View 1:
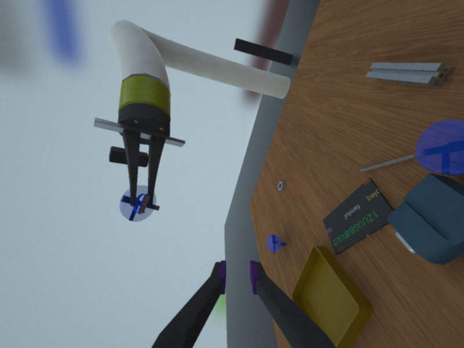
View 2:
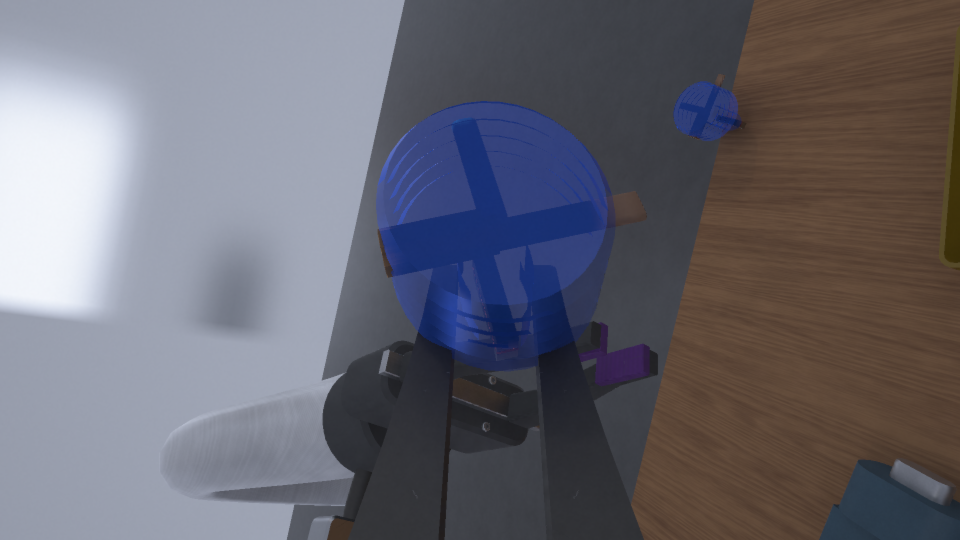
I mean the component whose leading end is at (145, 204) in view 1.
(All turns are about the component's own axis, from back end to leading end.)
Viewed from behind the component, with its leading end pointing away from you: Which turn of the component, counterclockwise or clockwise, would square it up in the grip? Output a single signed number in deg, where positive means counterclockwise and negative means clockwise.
-14
